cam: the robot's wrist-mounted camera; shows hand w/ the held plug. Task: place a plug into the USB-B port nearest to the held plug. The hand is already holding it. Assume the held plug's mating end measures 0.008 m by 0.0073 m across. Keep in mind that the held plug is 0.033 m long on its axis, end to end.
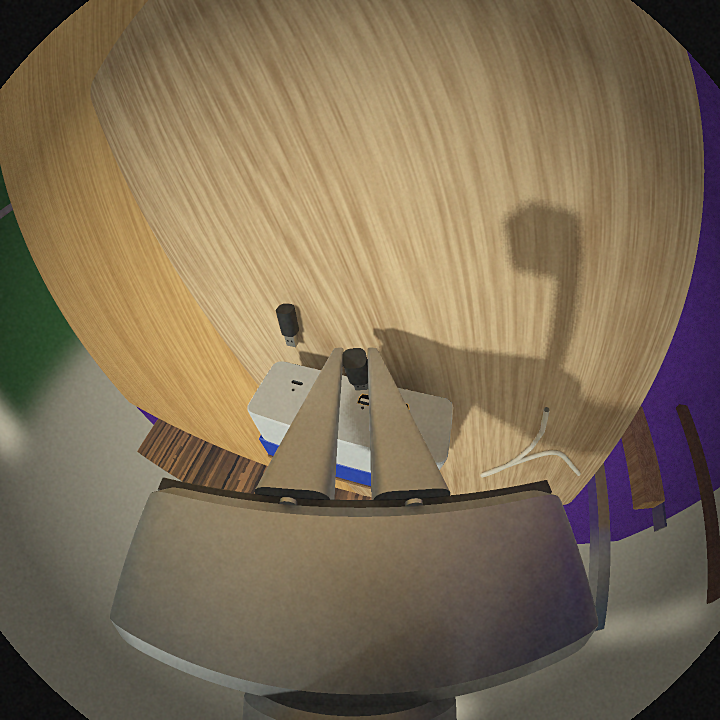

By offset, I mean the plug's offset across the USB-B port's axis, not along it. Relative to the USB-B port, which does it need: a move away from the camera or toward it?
toward

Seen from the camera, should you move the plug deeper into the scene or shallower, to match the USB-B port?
Shallower

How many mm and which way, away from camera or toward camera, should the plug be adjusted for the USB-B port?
2.0 mm toward the camera.

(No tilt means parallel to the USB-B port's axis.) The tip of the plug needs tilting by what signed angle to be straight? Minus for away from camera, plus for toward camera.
+14°

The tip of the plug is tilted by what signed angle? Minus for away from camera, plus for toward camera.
-14°

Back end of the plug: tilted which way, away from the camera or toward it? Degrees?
Toward the camera, 14°

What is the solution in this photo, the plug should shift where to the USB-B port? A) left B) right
B

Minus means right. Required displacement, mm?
-2.5 mm

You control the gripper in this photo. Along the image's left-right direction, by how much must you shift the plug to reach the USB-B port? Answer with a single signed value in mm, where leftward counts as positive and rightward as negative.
-2.5 mm

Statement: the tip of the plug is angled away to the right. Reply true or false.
true

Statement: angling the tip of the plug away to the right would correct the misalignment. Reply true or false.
false

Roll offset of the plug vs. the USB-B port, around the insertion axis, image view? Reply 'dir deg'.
ccw 17

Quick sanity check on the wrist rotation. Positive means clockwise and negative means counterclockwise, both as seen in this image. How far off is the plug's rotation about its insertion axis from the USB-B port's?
-17°

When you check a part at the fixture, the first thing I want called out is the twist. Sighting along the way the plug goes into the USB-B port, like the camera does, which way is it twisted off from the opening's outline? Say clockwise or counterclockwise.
counterclockwise
